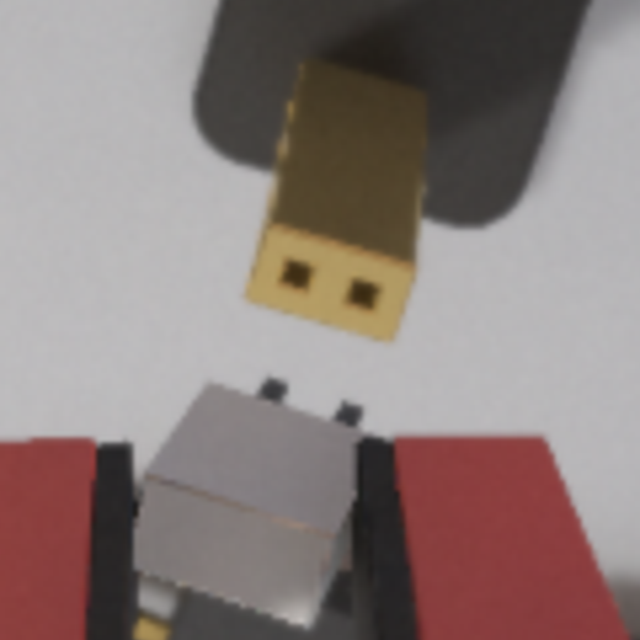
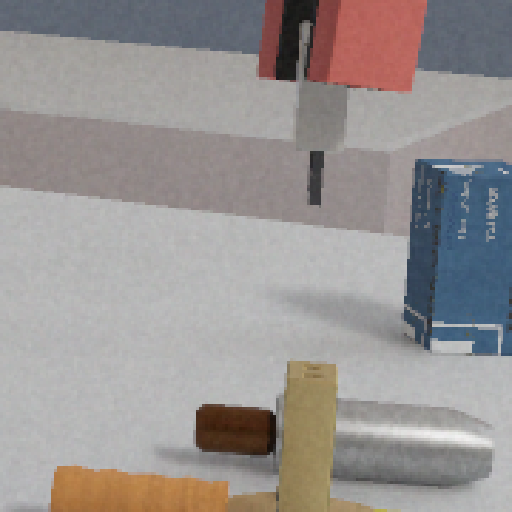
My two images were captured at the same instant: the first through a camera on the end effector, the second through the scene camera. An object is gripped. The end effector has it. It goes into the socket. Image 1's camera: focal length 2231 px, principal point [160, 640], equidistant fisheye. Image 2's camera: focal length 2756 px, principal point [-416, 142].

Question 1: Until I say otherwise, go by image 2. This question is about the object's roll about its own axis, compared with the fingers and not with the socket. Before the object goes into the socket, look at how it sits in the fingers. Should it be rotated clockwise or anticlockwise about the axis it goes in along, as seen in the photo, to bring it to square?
It should be rotated anticlockwise.
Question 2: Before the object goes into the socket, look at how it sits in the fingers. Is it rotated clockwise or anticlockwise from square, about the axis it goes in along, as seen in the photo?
It's rotated clockwise from square.
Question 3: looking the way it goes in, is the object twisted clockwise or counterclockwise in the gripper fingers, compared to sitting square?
clockwise
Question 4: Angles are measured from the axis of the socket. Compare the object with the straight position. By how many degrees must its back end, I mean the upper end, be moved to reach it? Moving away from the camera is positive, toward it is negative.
+9.0°
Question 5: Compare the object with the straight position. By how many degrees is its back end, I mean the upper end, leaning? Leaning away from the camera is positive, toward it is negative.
-9.0°
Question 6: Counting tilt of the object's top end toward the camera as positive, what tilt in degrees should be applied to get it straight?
-9.0°
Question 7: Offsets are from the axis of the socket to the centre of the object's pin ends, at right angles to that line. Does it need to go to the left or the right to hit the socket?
right
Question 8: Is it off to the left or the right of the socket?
left
